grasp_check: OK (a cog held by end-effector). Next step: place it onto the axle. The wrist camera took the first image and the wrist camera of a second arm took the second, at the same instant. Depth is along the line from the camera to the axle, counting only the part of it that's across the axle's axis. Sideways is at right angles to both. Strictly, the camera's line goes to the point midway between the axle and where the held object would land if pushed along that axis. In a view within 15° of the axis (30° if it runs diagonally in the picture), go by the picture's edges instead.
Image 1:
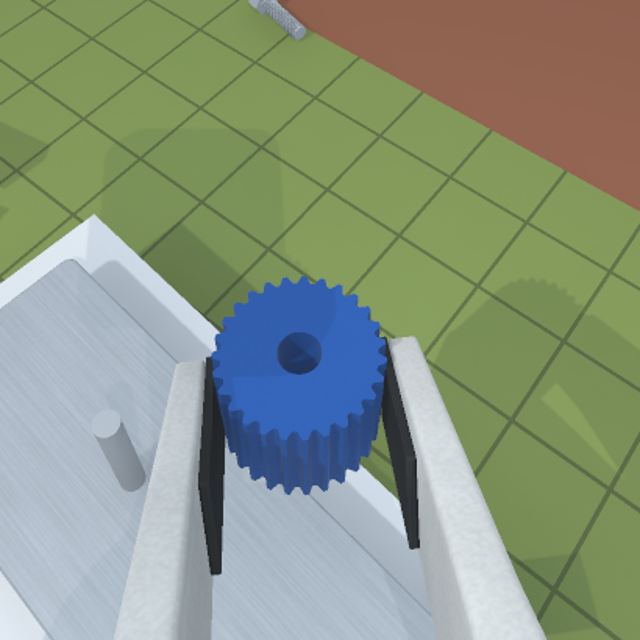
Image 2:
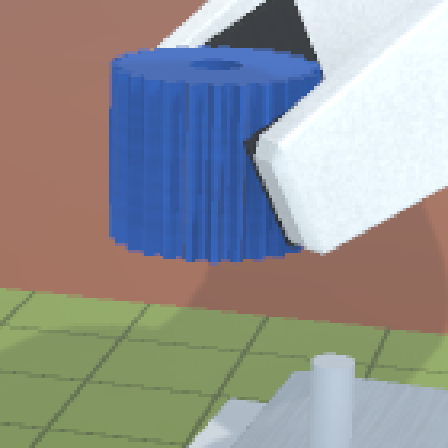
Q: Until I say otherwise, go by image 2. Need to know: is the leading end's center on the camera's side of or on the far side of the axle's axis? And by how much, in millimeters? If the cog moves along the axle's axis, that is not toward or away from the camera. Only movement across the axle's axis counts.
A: Far side, 32.6 mm

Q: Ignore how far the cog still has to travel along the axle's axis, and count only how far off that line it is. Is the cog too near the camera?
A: No
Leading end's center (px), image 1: (301, 413)
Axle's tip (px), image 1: (106, 423)
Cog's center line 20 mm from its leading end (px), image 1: (299, 362)
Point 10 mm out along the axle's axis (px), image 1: (94, 400)
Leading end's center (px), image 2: (212, 234)
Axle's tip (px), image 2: (333, 361)
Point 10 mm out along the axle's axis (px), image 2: (338, 283)
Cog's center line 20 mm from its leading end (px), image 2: (215, 89)
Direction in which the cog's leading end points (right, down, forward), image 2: [-0.02, 0.95, 0.32]
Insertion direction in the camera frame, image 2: [-0.04, 0.94, 0.34]
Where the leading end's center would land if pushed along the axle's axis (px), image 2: (210, 275)
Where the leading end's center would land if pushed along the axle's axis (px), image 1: (302, 426)

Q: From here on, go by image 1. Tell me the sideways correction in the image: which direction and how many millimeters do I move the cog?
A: Left, 33.6 mm

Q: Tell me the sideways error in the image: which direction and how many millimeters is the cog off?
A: Right, 33.6 mm
